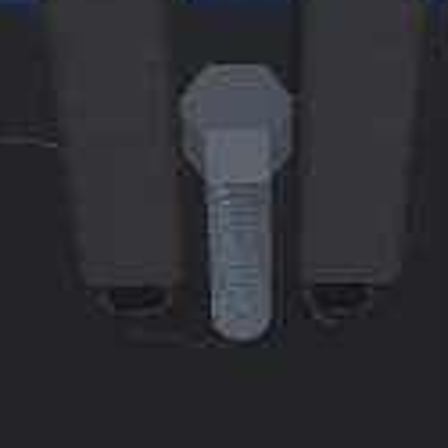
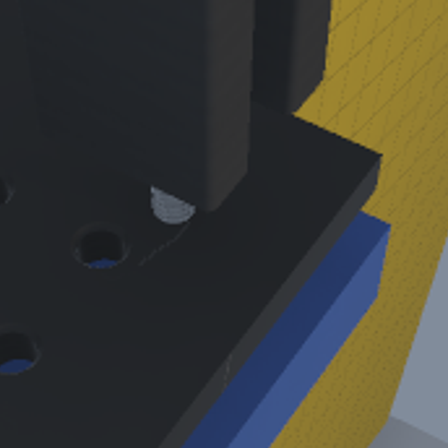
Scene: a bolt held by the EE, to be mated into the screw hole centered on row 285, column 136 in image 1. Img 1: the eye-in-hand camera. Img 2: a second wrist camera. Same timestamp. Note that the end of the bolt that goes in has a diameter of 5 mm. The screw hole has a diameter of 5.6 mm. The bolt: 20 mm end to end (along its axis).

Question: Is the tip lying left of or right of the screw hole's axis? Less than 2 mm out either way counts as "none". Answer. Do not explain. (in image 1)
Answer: Right
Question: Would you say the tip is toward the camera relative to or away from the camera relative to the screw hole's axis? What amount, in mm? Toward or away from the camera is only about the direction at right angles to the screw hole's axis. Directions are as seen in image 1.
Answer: Toward, 5 mm
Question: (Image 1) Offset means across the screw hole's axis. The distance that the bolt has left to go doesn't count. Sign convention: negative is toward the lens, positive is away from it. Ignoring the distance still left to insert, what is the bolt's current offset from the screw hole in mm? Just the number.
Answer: -5
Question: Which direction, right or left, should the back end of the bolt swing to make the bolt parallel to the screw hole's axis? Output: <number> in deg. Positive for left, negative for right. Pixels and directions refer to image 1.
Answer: 0
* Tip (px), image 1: (241,319)
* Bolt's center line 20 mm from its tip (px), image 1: (236,97)
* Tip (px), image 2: (173,208)
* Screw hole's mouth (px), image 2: (100,244)
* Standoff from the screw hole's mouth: 0 mm
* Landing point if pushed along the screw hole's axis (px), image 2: (173,209)
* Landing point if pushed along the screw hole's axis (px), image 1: (241,320)
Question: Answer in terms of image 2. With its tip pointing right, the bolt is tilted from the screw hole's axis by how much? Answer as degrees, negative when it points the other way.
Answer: 0
